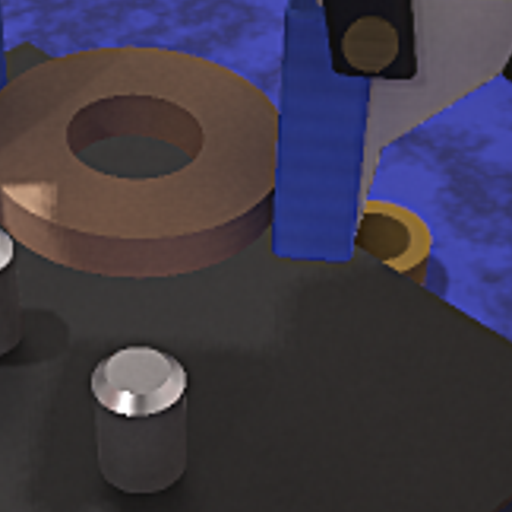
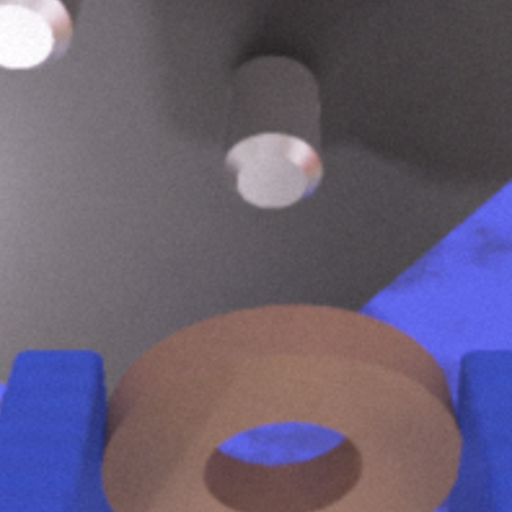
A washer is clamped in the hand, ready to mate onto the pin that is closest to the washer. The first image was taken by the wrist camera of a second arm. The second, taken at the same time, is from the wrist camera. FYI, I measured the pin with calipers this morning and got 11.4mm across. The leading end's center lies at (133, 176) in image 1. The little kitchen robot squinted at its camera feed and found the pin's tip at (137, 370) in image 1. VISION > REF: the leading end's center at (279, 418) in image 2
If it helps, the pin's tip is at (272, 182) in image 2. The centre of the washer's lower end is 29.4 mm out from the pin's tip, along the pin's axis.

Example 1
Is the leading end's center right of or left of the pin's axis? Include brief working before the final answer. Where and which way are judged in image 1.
Leading end at (133, 176), pin at (137, 370)
Gap along the axis ≈ 29.4 mm
Pushed straight on, it lands at (144, 376)
Its miss has a component of 5.8 px right
Scale that way ≈ 8.32 px/mm
Offset = 5.8 / 8.32 = 0.7 mm
Final answer: Right
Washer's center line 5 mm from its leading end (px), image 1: (135, 136)
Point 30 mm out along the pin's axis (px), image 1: (126, 165)
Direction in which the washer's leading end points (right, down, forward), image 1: [-0.04, 0.65, 0.76]
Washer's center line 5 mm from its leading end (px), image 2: (283, 470)
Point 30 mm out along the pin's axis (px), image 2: (269, 417)
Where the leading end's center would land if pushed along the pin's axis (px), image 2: (280, 188)
